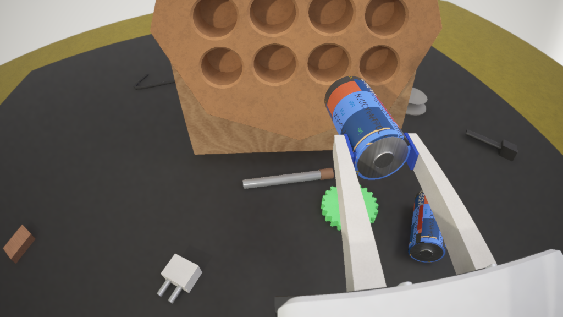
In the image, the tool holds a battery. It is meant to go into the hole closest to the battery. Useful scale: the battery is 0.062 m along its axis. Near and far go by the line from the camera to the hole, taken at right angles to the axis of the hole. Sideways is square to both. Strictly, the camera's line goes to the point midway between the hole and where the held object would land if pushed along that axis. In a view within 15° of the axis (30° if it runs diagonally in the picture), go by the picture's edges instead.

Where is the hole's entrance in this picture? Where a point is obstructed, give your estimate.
(328,64)
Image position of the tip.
(347,97)
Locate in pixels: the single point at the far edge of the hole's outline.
(335,81)
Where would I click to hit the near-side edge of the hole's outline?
(321,46)
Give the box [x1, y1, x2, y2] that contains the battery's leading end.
[324, 75, 369, 116]
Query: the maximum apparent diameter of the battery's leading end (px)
48
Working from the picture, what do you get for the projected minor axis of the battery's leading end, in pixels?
38
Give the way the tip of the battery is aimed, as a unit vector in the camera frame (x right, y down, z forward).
[-0.14, -0.69, 0.71]
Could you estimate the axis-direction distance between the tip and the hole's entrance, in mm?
53.0
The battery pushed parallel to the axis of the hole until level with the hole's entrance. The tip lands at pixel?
(334,64)
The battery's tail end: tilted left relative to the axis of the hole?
no
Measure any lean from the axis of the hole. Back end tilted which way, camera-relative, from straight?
Away from the camera.
